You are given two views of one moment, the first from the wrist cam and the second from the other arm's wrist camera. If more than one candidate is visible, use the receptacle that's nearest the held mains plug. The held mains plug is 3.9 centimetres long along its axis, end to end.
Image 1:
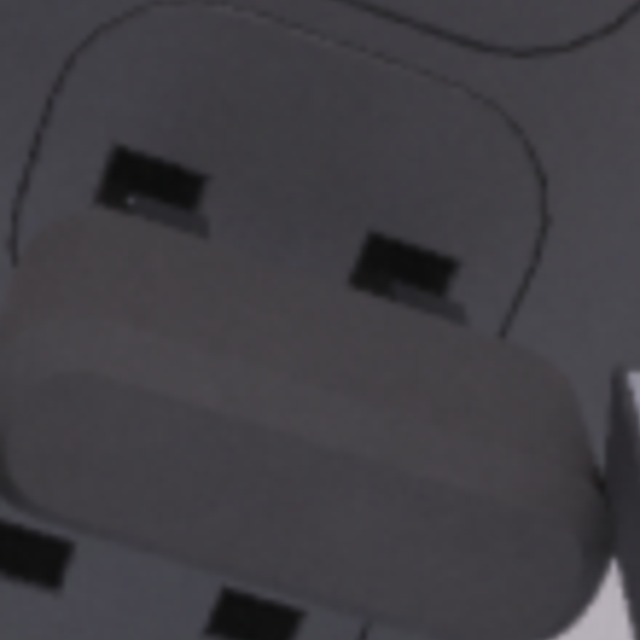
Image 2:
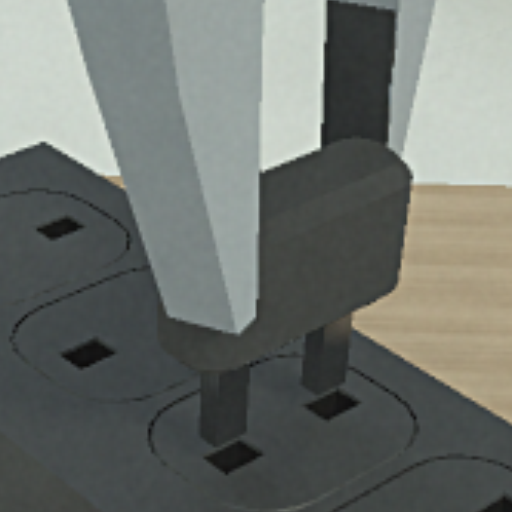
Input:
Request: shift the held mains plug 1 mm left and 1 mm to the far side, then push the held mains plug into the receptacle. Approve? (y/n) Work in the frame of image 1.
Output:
No. That move goes the wrong way. Shift the held mains plug 1 mm left and 1 mm to the near side. Then guide it straight in.
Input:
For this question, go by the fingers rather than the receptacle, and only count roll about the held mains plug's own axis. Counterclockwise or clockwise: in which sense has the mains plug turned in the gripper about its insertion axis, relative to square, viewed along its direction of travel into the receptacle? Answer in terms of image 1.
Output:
Clockwise
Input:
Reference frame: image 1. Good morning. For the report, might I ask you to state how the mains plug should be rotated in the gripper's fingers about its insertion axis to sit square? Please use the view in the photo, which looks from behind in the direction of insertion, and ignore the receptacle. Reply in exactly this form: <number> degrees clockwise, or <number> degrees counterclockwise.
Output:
20 degrees counterclockwise
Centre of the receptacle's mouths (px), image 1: [278, 235]
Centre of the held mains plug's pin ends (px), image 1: [293, 269]
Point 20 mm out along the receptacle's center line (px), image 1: [280, 341]
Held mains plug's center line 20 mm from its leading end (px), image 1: [296, 379]
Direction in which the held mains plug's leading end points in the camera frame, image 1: [-0.02, -0.50, 0.87]
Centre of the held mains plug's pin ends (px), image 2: [273, 411]
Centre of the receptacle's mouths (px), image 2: [283, 428]
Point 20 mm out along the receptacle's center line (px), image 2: [291, 321]
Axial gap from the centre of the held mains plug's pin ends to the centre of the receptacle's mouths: 4 mm
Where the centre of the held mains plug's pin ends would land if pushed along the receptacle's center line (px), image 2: [272, 429]
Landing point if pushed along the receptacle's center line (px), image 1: [293, 251]
